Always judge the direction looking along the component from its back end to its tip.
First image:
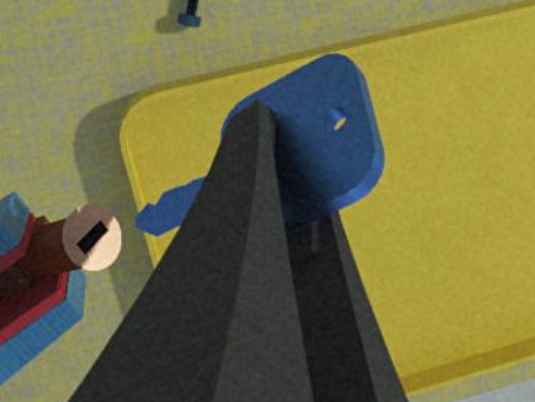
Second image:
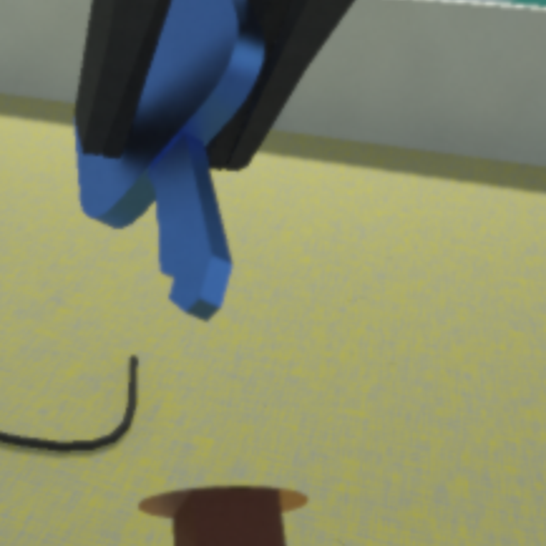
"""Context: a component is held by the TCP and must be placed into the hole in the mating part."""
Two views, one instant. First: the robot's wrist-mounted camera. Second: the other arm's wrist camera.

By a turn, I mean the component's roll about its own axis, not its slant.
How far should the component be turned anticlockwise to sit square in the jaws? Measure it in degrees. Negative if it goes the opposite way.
-19
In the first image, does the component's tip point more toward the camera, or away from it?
Away
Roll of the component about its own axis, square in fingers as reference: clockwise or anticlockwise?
Anticlockwise
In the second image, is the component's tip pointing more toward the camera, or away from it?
Toward
